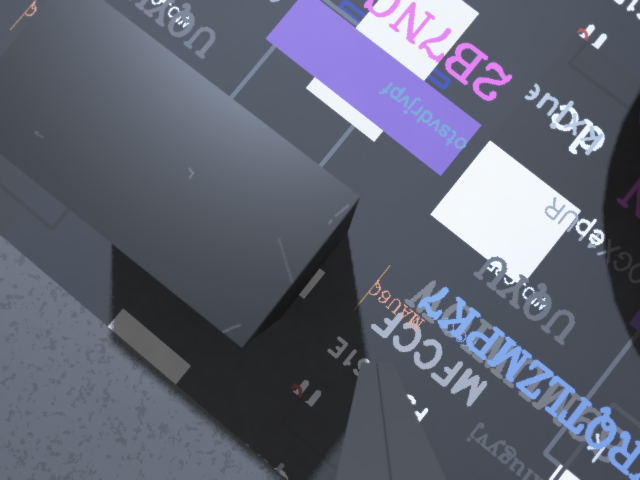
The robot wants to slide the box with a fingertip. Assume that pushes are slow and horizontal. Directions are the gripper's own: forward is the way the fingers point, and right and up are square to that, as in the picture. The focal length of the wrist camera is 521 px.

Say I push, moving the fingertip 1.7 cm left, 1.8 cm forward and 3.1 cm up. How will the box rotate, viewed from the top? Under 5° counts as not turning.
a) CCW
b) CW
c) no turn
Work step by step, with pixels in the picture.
The push goes from (374, 387) to (302, 231).
In the picture, it goes mostly up.
The center of mass is at (201, 188). Projected to the push's height, it's at (175, 170).
The push's line passes right of the center of mass.
Pushing up, right of the center of mass, turns it counterclockwise.
Answer: a

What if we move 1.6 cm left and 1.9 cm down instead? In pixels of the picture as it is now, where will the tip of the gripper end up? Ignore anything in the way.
(306, 447)

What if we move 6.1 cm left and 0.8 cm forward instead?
(124, 362)
